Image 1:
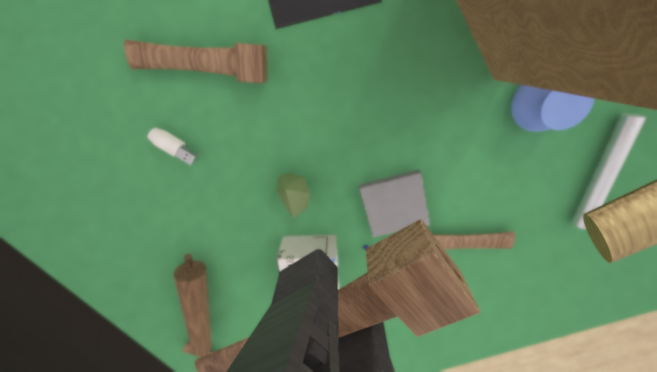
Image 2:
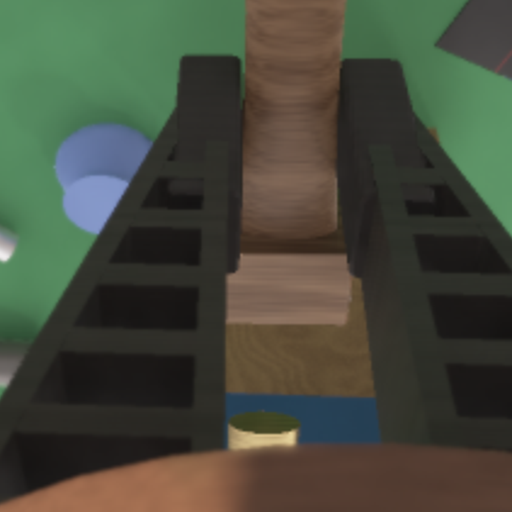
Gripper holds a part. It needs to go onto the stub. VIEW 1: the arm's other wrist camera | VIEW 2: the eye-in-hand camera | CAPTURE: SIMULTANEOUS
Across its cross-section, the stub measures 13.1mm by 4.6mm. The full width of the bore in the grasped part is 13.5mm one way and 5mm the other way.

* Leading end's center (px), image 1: (449, 263)
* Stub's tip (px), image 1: (597, 238)
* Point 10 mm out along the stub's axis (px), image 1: (542, 263)
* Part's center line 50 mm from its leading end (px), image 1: (292, 337)
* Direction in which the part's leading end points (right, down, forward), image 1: [0.78, -0.53, -0.33]
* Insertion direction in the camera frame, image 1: [0.80, -0.53, -0.29]
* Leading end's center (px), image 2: (280, 295)
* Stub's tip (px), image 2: (264, 422)
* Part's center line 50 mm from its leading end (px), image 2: (293, 42)
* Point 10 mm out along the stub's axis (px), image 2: (266, 389)
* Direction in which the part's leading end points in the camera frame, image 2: [0.02, 0.82, 0.57]
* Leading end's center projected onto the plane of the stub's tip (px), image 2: (273, 384)
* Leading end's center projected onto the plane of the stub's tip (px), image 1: (562, 209)
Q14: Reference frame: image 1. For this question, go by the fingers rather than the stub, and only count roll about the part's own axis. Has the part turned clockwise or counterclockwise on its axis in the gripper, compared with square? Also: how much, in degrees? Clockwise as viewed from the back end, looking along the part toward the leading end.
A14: 0°
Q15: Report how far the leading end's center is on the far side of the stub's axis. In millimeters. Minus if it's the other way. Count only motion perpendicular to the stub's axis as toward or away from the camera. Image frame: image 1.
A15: 4
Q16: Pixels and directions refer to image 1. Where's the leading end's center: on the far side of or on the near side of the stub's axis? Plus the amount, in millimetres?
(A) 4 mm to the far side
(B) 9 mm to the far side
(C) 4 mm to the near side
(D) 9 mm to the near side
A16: A
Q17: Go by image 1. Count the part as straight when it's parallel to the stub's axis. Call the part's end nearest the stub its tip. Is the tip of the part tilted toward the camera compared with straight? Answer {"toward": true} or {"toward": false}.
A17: {"toward": true}
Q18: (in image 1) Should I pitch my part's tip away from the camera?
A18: Yes.
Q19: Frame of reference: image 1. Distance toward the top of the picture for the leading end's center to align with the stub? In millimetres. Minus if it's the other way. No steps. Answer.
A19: -7
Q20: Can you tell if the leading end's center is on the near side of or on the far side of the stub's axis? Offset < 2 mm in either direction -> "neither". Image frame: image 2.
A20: Far side
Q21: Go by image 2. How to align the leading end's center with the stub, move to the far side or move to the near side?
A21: Near side
